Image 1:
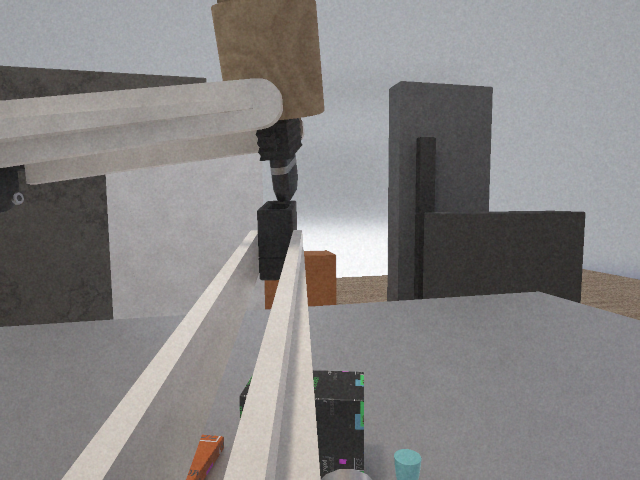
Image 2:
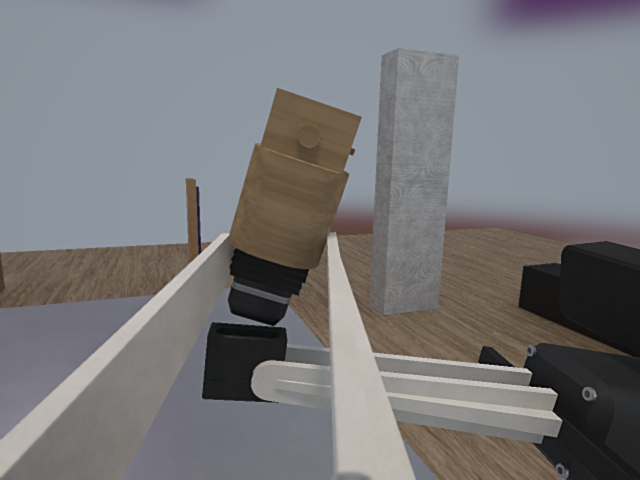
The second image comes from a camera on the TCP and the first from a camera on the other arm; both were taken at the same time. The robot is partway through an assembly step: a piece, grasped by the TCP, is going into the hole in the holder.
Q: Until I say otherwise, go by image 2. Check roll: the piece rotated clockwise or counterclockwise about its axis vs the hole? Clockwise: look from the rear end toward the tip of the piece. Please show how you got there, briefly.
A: Across its tip, its midline runs from [230, 310] to [275, 324]
Matched to the hole, that would run from [230, 311] to [276, 322]
So it's rolled about 7° clockwise
Answer: clockwise

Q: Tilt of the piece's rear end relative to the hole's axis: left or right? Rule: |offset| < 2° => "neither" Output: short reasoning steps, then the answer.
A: Tip at [253, 317]
50 mm back along its center line: [294, 184]
If it were straight, that would be at [268, 177]
The difference has a component of 26.5 px right
At about 3.01 px/mm, that's 26.5 / 3.01 = 8.8 mm
Its rear end leans asin(8.8 / 50) = 10° that way, so its tip points left
Answer: right

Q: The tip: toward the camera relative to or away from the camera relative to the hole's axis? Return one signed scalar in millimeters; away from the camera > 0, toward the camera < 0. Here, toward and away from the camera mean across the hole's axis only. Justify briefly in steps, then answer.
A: Image 2: tip at [253, 317], hole at [248, 330]
Image 1: tip at [287, 194], hole at [278, 204]
Let g be the gap along the axis, d the offset away from image 2's camera, and s the offset to the right in image 2
s ≈ 1.1 mm
In image 2 it looks 4.8 mm out along the axis: 0.92 g + 0.4 d = 4.8
In image 1 it looks 3.4 mm across the axis (right is positive): 0.99 d - 0.11 s = 3.4
Solving: g = 3.7 mm, d = 3.6 mm
Answer: 3.6

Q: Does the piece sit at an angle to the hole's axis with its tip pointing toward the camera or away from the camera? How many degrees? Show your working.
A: If it were straight, the piece would be seen about 68° from end-on
It's seen about 64° from end-on
Its rear end leans 68 - 64 = 4° toward the camera, so its tip points away from the camera
Answer: away, 4°
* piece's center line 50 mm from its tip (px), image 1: [269, 38]
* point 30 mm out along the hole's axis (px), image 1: [275, 117]
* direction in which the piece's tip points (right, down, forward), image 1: [0.09, 0.92, 0.37]
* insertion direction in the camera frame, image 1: [0.01, 0.98, 0.20]
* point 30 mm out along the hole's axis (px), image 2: [257, 248]
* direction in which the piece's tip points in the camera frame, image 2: [-0.31, 0.92, 0.23]
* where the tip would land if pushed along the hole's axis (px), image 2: [252, 327]
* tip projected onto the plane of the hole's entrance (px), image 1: [287, 205]

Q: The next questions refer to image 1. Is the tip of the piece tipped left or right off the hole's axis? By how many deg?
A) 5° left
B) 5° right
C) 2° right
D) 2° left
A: B

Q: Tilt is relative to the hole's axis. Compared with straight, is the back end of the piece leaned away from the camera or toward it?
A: Toward the camera

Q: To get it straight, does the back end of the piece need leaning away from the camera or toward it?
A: Away from the camera
